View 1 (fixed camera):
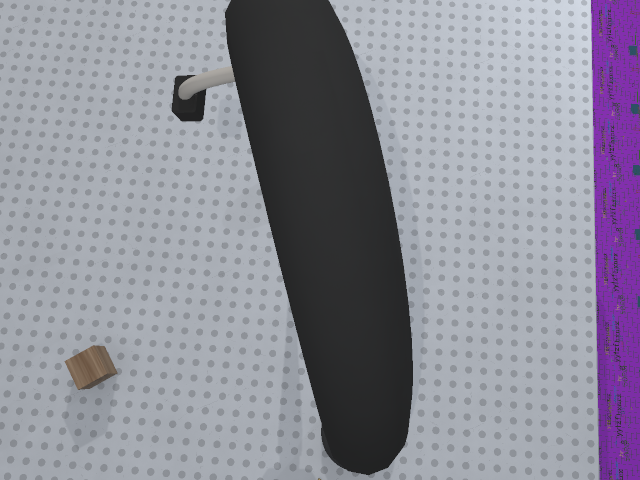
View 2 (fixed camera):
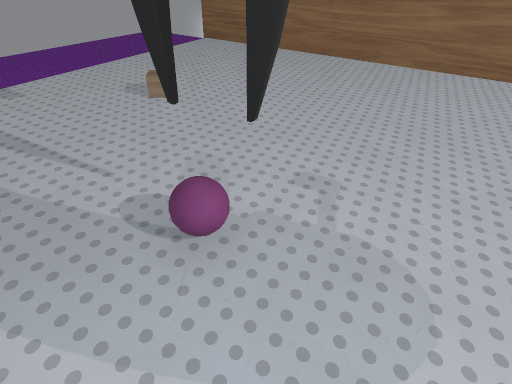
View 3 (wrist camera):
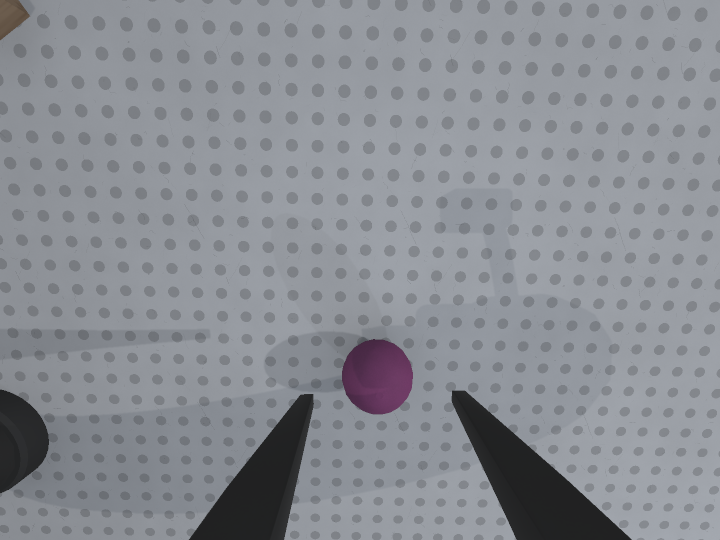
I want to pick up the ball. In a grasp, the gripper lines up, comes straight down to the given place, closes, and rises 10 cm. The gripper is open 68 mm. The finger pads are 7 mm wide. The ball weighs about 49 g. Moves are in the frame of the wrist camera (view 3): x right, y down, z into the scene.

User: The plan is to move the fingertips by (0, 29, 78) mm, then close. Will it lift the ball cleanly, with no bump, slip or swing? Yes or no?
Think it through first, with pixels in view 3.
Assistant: Open fingertips: (330, 393) and (420, 391)
Their height above the table: 32 mm
Way in: clear.
The fingers overlap it by 21 mm from their tips.
Width at the pads: 48 mm
Once gripped, the pads press on it about 20° from head-on.
Weight: about 49 g
Center of mass: (377, 375), 11 mm horizontally from the middle of where it's gripped
The pads can hold that.
Answer: Yes
